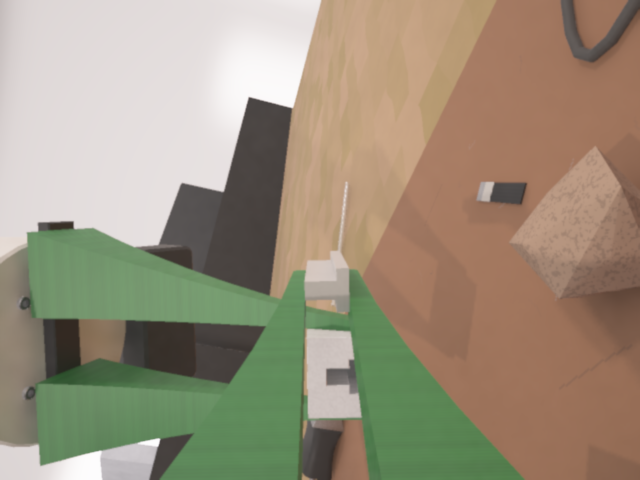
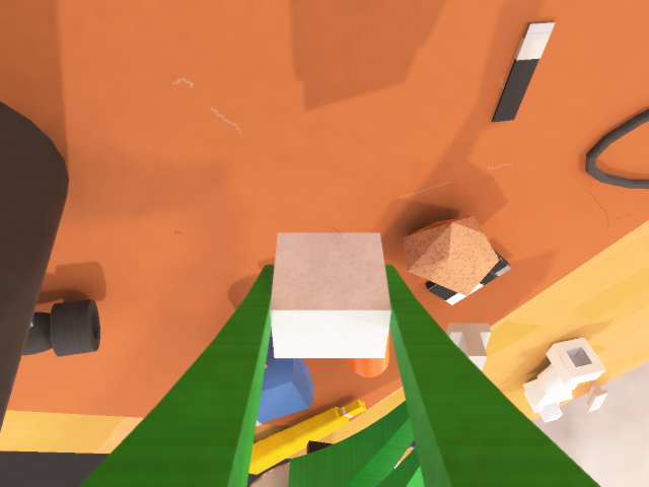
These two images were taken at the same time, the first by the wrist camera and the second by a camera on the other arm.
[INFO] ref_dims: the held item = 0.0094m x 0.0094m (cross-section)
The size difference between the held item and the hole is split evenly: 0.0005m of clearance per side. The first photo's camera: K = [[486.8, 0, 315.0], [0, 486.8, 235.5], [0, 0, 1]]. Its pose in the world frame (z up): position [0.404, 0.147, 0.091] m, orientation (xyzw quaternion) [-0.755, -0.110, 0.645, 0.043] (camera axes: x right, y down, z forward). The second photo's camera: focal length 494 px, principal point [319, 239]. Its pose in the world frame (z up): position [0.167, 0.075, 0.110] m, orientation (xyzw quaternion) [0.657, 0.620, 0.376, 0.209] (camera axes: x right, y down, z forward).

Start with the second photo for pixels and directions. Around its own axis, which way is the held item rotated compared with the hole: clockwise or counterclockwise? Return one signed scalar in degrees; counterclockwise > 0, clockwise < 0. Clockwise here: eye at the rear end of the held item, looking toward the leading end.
0
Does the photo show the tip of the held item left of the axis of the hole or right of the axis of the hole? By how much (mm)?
33.2 mm right
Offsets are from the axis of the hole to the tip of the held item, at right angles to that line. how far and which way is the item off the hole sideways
33.2 mm right
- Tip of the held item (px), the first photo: [323, 267]
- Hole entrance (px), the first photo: [344, 376]
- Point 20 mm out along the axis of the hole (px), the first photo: [348, 404]
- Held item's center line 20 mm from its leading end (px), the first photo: [325, 277]
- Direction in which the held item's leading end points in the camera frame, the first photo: [0.00, -0.06, 1.00]
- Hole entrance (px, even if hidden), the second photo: [330, 320]
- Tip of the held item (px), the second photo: [473, 339]
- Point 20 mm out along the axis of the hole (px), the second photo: [329, 369]
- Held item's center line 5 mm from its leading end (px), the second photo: [468, 352]
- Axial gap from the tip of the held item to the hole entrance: 0.1 mm
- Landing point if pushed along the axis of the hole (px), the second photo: [473, 338]
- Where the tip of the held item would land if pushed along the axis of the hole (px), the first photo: [323, 267]
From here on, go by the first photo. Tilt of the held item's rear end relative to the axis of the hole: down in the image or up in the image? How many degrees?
0°
